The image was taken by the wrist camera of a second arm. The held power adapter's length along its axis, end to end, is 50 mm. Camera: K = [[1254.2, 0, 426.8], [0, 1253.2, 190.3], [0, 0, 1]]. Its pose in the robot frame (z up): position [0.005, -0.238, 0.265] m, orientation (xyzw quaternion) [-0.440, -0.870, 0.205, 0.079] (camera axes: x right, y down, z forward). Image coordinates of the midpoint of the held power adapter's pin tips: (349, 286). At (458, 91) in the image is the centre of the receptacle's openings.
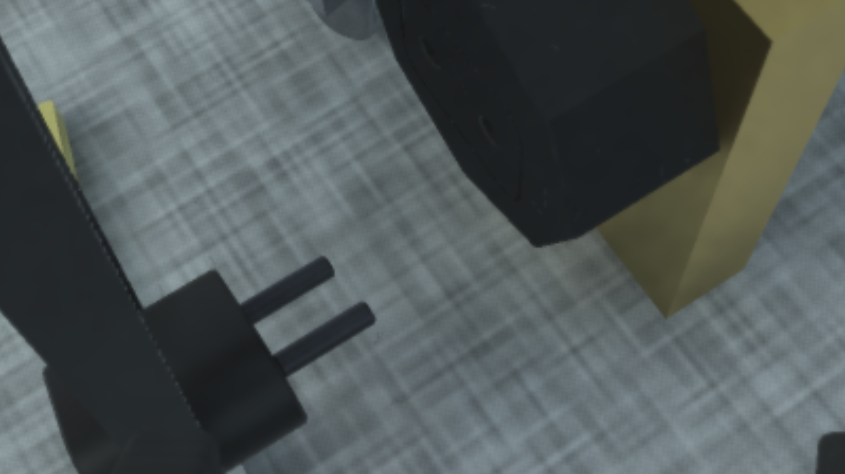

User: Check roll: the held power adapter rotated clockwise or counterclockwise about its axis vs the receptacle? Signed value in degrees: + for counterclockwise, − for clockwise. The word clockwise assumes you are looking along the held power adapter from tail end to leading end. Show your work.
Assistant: Across its leading end, its midline runs from (344, 277) to (354, 296)
Matched to the receptacle, that would run from (348, 282) to (350, 291)
So it's rolled about 37° counterclockwise
Answer: 37
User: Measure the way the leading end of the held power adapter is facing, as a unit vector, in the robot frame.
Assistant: [-0.94, 0.35, -0.01]
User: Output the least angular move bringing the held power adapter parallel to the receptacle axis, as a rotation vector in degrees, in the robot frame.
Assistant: [0, 0, 0]
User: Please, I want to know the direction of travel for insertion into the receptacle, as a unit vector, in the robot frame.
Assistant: [-0.94, 0.35, 0.00]
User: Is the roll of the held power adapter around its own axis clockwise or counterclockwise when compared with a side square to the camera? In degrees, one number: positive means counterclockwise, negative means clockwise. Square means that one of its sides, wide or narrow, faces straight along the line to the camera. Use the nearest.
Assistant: -32
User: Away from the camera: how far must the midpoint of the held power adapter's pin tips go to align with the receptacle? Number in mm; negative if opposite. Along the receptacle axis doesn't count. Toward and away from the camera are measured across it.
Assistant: 0.2
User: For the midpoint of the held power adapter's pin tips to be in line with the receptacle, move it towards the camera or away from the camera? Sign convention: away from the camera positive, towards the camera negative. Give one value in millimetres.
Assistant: 0.2
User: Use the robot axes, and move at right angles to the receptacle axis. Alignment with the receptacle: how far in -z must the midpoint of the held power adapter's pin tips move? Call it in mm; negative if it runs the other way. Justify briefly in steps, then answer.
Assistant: Move down in the image ≈ -19.2 mm, along [0.32, 0.86, -0.40]
Move away from the camera ≈ 0.2 mm, along [-0.14, -0.37, -0.92]
z: -19.2 × -0.4 + 0.2 × -0.92 = 7.5 mm
Answer: -7.5
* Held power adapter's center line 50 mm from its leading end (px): (81, 448)
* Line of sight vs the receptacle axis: 75 degrees
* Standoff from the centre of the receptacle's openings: 33.5 mm
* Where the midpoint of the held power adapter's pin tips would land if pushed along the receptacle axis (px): (515, 187)
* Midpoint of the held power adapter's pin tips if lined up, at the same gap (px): (291, 188)
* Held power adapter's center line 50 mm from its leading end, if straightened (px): (81, 448)
